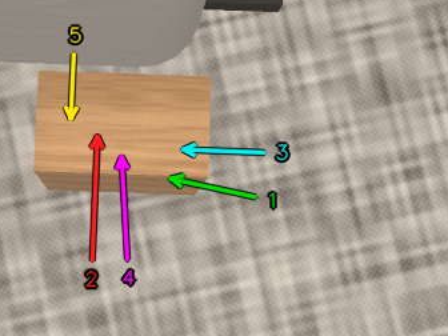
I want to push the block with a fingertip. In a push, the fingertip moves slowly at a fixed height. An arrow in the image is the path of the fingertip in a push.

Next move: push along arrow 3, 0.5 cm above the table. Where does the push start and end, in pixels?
From (264, 152) to (183, 149)

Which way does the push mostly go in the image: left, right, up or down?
left

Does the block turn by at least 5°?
No.
